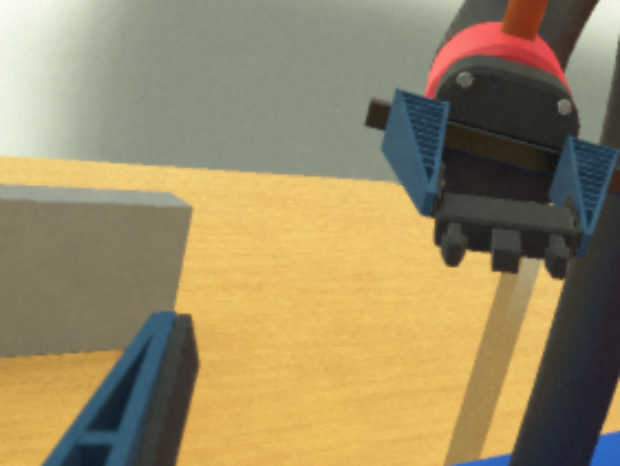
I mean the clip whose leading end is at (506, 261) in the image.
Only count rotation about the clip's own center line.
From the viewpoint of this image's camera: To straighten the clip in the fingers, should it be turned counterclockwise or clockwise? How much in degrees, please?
Clockwise, 8°

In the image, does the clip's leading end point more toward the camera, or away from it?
Toward

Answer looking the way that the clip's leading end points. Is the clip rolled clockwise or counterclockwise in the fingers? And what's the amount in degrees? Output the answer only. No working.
Clockwise, 8°

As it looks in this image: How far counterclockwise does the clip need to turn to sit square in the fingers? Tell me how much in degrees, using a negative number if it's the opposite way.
-8

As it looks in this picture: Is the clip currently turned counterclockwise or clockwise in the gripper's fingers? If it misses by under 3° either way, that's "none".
Counterclockwise
